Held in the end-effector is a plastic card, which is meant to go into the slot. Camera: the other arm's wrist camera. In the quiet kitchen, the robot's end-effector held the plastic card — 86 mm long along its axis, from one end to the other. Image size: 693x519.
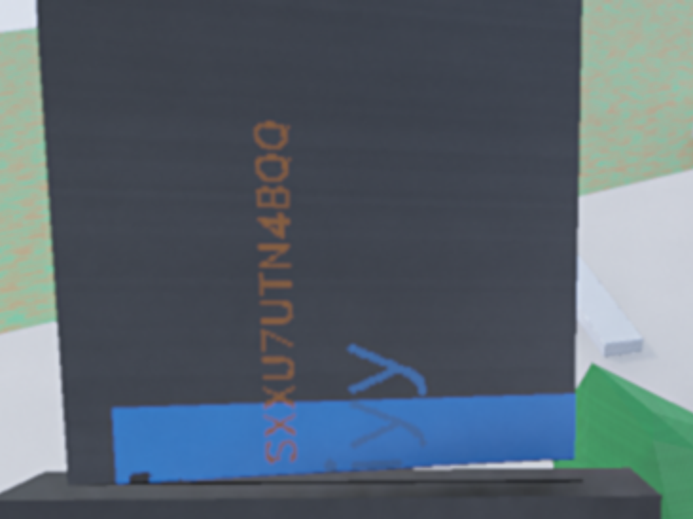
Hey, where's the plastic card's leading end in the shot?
(339, 471)
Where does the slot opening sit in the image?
(334, 482)
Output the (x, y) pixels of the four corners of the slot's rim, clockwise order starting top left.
(84, 485), (89, 482), (576, 479), (578, 482)
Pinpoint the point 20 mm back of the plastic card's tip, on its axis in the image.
(335, 282)
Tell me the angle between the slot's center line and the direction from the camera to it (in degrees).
78.5°
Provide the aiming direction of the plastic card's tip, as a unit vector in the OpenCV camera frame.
[0.00, 0.99, 0.16]
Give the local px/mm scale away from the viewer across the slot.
1.8
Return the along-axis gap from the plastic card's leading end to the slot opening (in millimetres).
1.7 mm
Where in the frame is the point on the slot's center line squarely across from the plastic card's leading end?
(334, 467)
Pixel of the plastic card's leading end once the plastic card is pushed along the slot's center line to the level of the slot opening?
(339, 487)
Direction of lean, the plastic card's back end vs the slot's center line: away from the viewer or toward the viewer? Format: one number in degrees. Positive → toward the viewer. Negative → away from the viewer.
-0.6
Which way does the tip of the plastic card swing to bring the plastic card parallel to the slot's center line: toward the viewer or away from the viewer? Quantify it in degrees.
away, 0.6°
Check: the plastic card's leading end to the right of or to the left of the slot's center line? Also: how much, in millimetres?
right, 0.5 mm
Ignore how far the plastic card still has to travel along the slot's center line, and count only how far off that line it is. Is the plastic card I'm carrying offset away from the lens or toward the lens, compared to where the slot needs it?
It's offset toward the lens.
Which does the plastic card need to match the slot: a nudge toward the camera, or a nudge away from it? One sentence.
It needs a nudge away from the camera.
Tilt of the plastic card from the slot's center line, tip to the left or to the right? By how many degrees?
0.0°
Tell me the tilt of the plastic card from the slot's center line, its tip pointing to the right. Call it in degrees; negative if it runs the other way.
0.0
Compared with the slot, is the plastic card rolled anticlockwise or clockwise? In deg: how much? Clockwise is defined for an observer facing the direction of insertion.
anticlockwise, 14.3°
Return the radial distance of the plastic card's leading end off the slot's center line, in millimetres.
2.7 mm
